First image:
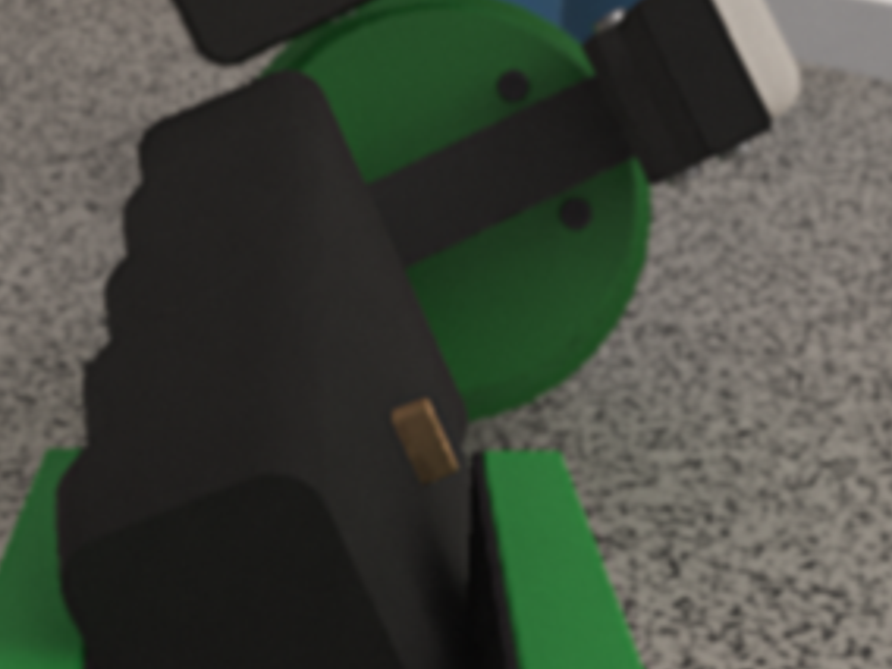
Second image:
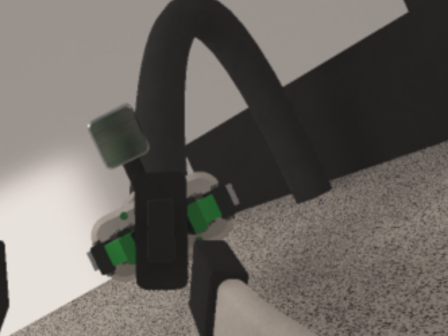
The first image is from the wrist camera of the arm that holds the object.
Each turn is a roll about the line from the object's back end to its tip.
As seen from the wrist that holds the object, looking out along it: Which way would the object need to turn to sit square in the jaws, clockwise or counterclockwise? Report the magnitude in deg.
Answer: 24° clockwise
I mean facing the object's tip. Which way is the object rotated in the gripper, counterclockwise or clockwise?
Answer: Clockwise
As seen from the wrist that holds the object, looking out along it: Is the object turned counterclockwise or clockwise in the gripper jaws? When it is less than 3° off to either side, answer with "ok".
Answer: Counterclockwise
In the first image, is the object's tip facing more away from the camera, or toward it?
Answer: Away
